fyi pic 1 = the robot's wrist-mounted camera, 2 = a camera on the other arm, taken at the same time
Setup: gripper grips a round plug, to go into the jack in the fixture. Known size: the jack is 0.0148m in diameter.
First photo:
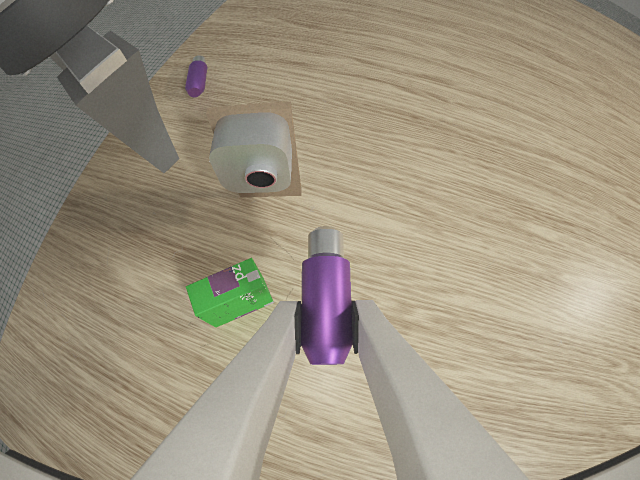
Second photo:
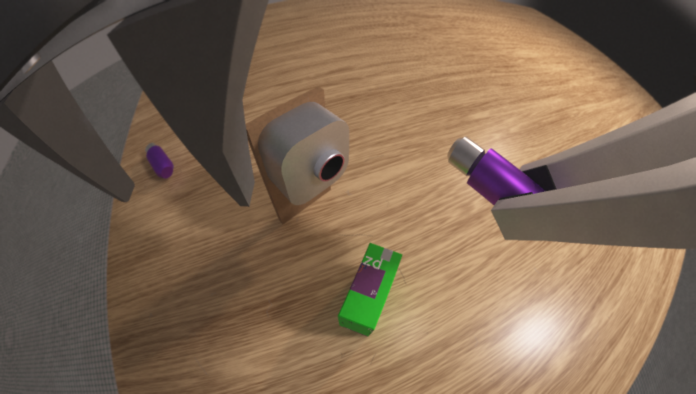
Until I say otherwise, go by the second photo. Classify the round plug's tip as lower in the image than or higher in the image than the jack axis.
Higher
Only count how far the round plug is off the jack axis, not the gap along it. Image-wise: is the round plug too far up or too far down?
Too far up
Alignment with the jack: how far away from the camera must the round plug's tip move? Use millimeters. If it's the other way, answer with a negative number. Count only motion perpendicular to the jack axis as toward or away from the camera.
-1.1
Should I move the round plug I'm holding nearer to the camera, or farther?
I should move it nearer.
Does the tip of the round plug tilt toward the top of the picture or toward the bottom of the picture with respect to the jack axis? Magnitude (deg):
Up, 1°
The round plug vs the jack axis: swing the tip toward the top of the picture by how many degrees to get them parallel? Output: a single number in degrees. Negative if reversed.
-1
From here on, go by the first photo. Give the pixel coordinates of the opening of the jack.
[260, 179]
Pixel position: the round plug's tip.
[325, 231]
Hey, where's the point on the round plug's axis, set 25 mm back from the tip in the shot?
[326, 291]
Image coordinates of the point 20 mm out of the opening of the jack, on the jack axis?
[257, 212]
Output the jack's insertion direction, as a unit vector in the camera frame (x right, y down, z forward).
[-0.02, -0.91, 0.41]
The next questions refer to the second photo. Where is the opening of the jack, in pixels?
[332, 168]
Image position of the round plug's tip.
[453, 147]
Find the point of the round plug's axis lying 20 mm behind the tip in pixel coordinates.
[490, 174]
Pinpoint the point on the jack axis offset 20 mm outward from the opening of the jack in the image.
[359, 191]
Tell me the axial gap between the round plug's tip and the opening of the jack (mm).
42.9 mm
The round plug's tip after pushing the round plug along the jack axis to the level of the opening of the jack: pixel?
[382, 100]
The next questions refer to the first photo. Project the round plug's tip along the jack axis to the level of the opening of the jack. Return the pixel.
[323, 147]
